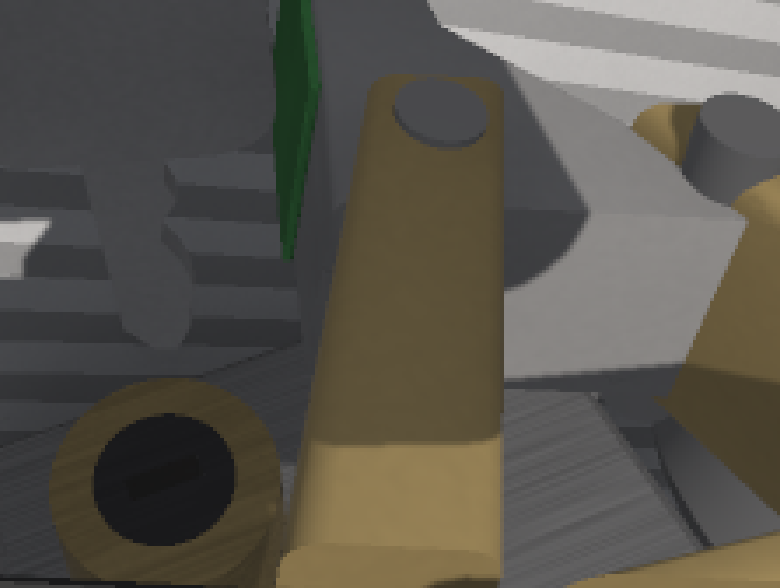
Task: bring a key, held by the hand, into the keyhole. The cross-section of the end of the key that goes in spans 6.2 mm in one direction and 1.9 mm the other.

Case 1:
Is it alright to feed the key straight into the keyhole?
Not yet. Swing the key's tail end 5.5° farther from the camera, pivoting on its tip. Turn it 19.5° counterclockwise, as seen from its tail end. Move the key 2.5 mm left and 3.8 mm closer to the camera. Then guide it straight in.
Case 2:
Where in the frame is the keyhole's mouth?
[164, 477]
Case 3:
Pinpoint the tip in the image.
[167, 337]
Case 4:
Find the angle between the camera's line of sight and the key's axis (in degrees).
33.1°
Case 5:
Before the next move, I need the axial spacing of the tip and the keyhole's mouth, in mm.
12.7 mm
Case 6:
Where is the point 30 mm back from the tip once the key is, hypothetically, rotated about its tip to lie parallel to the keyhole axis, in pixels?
[114, 54]
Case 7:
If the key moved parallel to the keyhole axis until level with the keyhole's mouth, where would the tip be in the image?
[185, 432]
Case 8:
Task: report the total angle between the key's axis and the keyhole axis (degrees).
5.6°
